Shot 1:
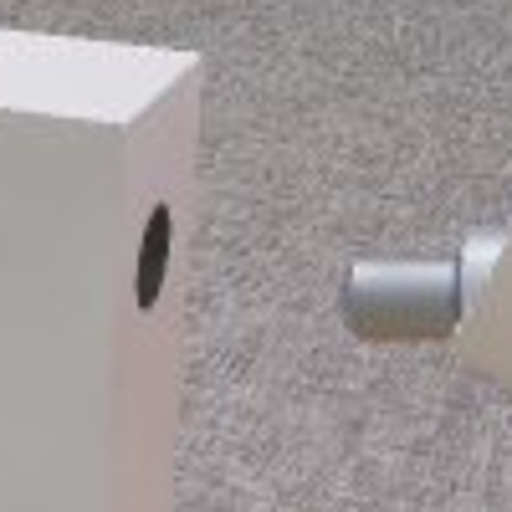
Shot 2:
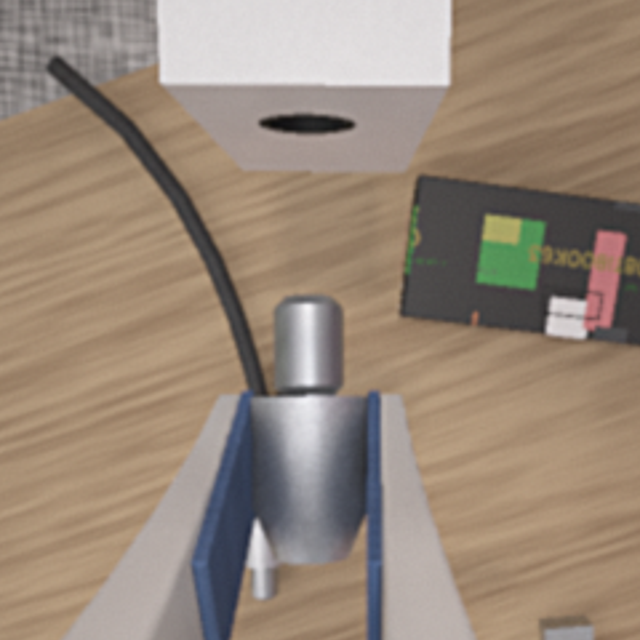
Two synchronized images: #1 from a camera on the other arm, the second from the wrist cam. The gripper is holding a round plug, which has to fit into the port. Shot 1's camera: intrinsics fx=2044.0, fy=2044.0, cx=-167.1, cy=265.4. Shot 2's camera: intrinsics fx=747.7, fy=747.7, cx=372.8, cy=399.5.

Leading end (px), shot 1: (347,296)
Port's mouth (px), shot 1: (153,256)
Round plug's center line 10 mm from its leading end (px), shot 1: (436,297)
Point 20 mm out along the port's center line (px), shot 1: (320,283)
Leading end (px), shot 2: (308,297)
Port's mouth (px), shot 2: (307,124)
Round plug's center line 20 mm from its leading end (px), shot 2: (310,439)
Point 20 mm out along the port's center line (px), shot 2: (309,274)
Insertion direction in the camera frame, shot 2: [0.00, -0.99, -0.16]
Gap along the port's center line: 23 mm
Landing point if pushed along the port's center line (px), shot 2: (305,125)
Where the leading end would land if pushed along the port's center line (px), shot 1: (152,264)
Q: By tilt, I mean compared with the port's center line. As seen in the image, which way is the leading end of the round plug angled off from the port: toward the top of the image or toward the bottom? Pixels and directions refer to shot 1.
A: bottom
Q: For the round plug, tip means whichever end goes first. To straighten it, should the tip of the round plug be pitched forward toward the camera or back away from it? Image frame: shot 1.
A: The tip should be pitched forward toward the camera.
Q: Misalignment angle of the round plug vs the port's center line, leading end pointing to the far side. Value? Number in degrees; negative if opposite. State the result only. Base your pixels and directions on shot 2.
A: 9
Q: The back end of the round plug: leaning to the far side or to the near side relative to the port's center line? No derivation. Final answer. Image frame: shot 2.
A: Near side
